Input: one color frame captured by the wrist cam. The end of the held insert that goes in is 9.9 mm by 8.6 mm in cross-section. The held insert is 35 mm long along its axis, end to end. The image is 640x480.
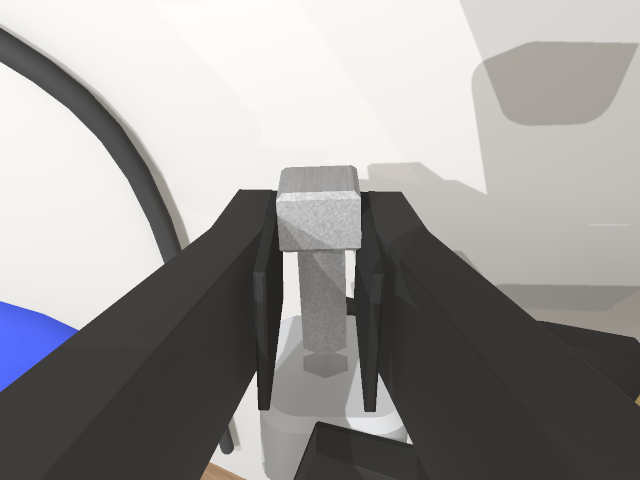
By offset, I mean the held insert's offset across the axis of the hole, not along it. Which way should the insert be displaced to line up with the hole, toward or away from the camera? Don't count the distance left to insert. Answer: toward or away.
away
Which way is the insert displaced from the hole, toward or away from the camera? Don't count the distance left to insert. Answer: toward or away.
toward
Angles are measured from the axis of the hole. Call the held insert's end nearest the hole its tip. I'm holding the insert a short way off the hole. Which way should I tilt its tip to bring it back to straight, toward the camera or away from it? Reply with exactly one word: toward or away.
toward
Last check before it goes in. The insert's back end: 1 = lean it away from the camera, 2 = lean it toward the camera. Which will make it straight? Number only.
1
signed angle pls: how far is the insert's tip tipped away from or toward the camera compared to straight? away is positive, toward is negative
+4°
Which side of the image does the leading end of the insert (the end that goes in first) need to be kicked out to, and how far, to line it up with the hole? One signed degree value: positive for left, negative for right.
3°
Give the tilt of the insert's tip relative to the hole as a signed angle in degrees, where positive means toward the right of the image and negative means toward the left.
+3°
